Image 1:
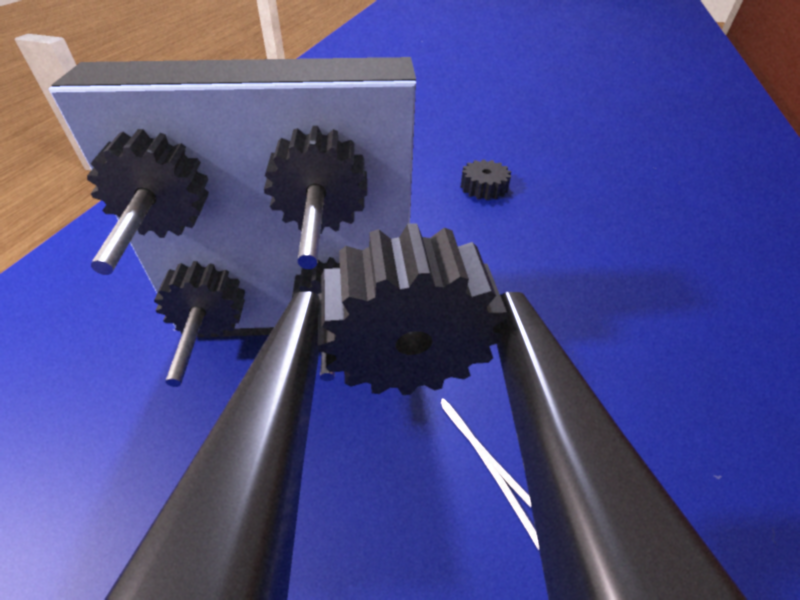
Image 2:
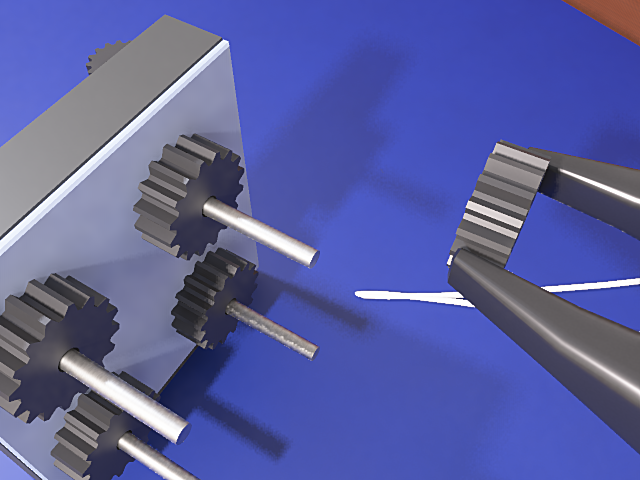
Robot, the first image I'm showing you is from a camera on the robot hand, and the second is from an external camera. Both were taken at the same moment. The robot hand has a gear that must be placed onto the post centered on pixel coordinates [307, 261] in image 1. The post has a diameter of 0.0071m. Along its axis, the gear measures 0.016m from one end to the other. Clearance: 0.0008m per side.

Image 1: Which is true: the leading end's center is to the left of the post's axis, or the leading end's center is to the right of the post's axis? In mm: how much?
29.5 mm right
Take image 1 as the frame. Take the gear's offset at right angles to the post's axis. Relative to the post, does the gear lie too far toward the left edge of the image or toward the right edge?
It lies too far toward the right edge.
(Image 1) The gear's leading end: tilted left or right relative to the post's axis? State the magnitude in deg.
3.5 degrees left
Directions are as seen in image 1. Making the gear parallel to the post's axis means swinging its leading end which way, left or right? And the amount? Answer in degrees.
3.5 degrees right
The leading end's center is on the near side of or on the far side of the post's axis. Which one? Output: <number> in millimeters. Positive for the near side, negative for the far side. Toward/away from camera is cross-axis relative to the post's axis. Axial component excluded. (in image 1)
+26.1
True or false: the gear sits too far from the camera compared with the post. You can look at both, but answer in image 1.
False
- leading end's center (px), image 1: (404, 293)
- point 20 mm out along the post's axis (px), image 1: (302, 301)
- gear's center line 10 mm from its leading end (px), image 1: (410, 322)
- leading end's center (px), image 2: (474, 204)
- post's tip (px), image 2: (314, 259)
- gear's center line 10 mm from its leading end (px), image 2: (503, 216)
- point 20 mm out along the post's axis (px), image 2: (364, 285)
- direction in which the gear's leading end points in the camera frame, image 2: [-0.88, -0.38, 0.27]
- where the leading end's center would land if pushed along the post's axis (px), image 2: (362, 155)
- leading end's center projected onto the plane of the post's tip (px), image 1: (395, 203)
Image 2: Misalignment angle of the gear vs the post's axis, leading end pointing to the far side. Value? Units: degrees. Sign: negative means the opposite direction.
-2.2
